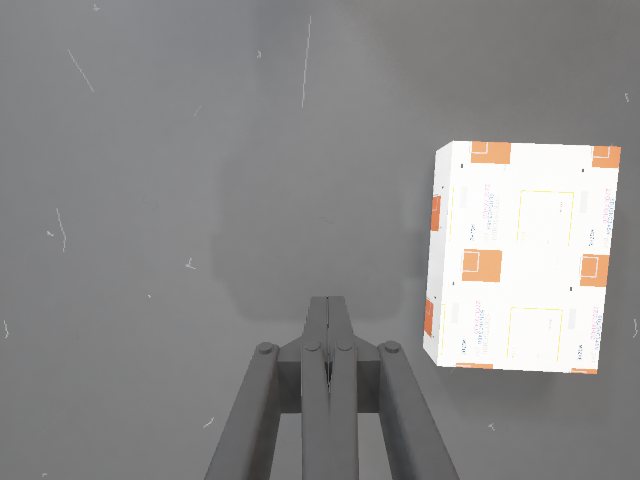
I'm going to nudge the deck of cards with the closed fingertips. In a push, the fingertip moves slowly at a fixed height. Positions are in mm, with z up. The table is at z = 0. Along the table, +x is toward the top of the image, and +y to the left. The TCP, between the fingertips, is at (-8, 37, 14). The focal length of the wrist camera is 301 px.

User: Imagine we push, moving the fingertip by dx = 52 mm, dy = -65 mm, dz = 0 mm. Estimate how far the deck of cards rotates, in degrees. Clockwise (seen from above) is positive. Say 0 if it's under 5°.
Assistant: 22

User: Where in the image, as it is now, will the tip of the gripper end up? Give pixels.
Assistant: (475, 200)

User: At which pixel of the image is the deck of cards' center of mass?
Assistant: (512, 256)

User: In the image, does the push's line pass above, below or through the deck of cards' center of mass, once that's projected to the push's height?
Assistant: Above it

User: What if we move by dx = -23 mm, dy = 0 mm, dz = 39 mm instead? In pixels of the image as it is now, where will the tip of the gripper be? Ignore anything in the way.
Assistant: (328, 422)

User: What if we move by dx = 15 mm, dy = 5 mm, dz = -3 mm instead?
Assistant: (316, 281)

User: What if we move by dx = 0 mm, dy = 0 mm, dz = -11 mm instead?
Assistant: (327, 309)
